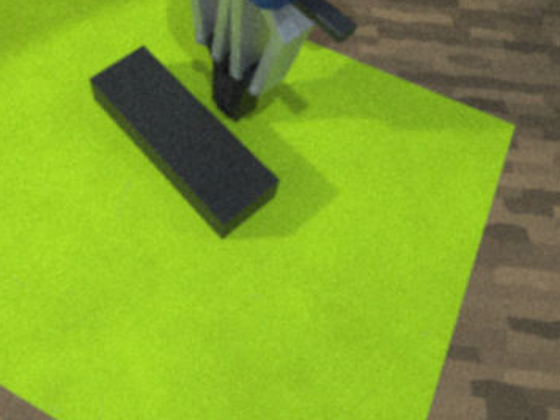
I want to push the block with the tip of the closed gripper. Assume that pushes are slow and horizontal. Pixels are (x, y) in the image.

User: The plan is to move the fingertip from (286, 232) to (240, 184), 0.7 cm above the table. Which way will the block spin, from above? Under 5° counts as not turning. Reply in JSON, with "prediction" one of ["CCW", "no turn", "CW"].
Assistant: {"prediction": "no turn"}
